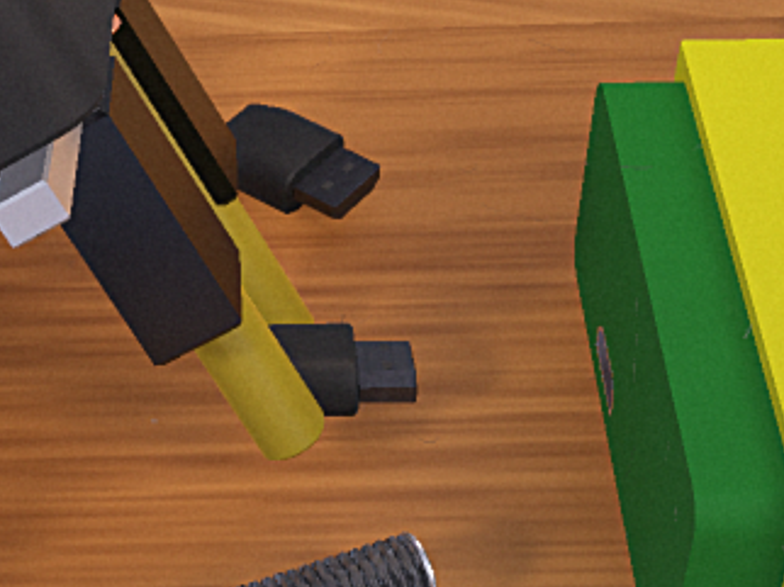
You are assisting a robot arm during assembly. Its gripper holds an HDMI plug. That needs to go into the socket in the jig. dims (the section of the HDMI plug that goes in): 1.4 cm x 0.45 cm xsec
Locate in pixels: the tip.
[412, 367]

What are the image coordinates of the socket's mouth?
[605, 366]

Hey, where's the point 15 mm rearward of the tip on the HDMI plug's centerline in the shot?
[316, 369]

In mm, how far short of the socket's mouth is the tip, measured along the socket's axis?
29.6 mm

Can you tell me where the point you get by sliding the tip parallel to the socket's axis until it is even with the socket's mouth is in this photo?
[605, 366]

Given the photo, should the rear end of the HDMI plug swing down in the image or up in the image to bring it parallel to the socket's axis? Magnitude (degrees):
0°

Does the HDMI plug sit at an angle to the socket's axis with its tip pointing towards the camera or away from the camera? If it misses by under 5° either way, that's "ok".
ok

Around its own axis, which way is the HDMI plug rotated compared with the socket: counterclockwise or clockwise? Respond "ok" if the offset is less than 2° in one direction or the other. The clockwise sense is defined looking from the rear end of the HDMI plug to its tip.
counterclockwise
